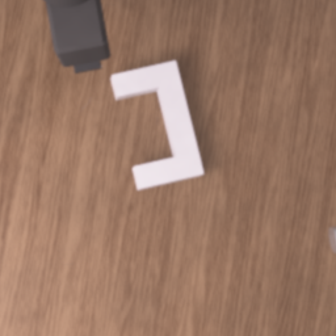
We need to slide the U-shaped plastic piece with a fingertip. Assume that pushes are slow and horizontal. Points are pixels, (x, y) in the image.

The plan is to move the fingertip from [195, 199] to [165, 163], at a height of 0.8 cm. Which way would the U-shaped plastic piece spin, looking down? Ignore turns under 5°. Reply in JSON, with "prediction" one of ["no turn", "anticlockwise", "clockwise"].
{"prediction": "clockwise"}
